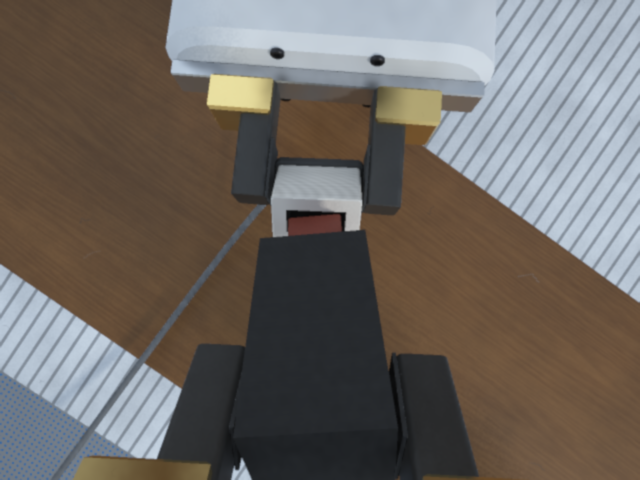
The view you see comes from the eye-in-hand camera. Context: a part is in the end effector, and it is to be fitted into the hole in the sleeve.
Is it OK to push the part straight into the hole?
Not yet. Tilt the part's rear end 3 degrees left, pivoting on its tip. Roll it 6 degrees clockwise, as seen from its rear end. Then slide it straight in.
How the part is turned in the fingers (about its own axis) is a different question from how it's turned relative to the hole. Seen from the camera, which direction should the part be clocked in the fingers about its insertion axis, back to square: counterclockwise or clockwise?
clockwise
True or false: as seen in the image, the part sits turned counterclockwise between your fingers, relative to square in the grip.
True
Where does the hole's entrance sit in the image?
[315, 222]
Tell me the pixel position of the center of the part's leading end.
[315, 223]
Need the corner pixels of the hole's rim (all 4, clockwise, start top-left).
[286, 210], [345, 212], [343, 233], [287, 231]
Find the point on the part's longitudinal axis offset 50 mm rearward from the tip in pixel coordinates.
[317, 344]
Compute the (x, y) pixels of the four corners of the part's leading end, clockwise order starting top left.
[290, 218], [338, 214], [339, 228], [292, 232]
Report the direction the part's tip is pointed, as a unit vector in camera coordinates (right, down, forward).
[-0.01, -0.64, 0.77]
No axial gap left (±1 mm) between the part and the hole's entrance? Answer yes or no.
yes
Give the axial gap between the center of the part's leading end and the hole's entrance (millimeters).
1 mm
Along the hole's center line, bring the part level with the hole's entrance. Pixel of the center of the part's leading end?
[315, 222]
